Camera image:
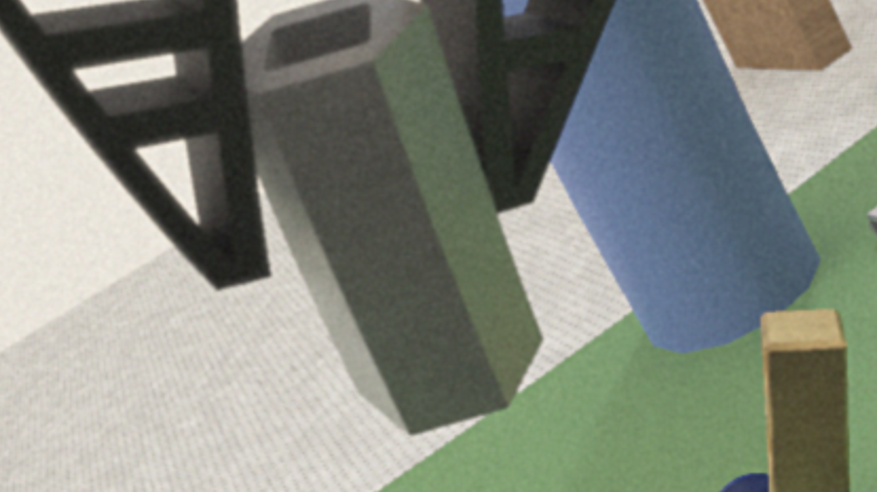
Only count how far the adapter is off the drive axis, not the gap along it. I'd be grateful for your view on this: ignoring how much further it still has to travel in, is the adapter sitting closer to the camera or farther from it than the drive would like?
closer

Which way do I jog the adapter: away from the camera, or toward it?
away

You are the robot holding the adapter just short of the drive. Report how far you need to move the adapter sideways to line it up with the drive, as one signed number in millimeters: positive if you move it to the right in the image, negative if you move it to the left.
+26.1 mm

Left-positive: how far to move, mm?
-26.1 mm

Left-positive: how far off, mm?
26.1 mm

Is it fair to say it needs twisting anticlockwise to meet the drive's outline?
No

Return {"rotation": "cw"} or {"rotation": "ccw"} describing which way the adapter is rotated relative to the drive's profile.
{"rotation": "ccw"}

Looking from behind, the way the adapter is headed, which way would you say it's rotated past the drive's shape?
Counterclockwise.

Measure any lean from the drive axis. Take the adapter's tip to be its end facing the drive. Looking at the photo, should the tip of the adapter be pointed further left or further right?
It should be pointed further left.

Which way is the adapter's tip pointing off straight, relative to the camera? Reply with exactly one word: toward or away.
away

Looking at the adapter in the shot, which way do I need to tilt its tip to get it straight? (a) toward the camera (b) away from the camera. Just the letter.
a
